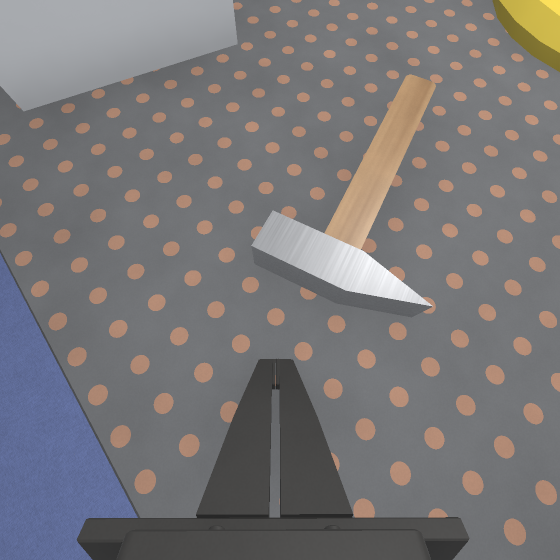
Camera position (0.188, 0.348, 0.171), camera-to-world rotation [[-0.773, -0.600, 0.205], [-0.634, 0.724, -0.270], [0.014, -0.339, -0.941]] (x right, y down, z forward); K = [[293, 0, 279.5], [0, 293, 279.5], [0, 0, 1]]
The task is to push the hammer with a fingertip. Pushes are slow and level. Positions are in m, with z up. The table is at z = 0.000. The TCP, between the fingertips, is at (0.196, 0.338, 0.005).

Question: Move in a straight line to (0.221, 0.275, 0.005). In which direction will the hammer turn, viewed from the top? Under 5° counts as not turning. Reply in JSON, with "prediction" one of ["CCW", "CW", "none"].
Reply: {"prediction": "CW"}
